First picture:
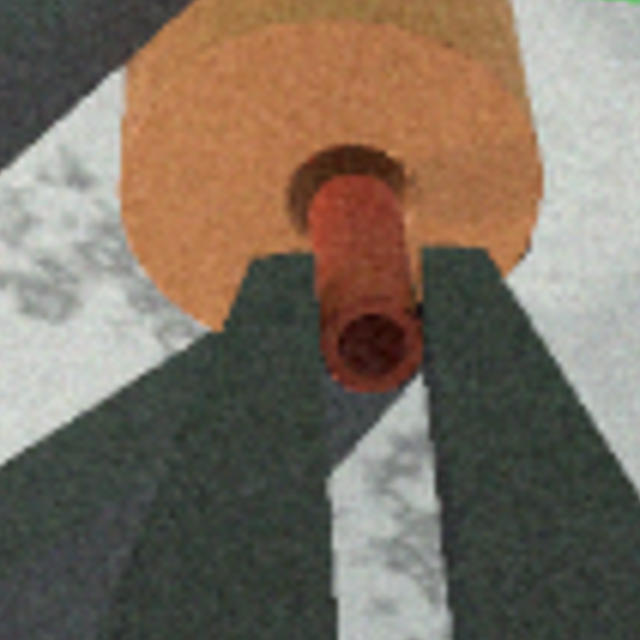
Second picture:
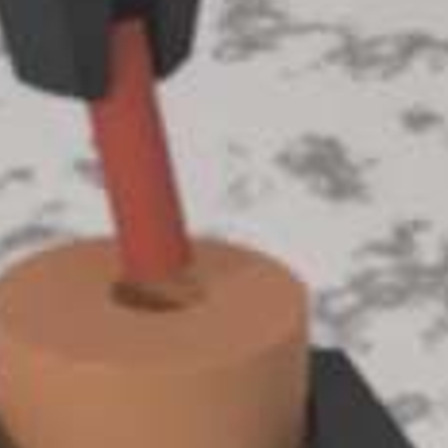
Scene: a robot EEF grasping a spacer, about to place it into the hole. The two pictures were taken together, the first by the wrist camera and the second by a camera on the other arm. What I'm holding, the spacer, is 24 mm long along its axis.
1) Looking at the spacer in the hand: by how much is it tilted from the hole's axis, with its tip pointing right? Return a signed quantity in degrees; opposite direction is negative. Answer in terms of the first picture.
-1.1

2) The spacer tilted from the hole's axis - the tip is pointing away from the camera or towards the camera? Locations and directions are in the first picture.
Away

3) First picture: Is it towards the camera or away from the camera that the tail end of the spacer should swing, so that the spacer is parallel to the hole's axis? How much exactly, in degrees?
Away, 17.5 degrees

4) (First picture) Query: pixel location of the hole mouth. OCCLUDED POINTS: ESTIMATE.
(351, 198)

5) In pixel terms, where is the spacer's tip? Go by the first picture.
(355, 217)

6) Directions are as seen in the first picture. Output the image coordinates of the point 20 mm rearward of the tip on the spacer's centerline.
(369, 323)

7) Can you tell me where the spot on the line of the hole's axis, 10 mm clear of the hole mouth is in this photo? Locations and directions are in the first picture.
(357, 284)

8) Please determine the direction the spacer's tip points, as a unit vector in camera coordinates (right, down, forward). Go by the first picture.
[0.00, -0.35, 0.94]

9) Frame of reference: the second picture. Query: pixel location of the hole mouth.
(157, 289)

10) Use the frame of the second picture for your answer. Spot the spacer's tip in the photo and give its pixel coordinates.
(160, 269)

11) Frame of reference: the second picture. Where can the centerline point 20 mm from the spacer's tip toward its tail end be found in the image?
(113, 65)

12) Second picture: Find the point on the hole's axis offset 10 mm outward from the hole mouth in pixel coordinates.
(157, 193)

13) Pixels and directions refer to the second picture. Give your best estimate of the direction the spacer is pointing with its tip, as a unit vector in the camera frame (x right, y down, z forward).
[0.23, 0.95, 0.23]

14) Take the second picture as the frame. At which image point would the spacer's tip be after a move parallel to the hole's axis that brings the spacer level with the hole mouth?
(160, 289)

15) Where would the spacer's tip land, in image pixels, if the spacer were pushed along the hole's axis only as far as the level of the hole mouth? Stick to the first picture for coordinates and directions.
(353, 199)
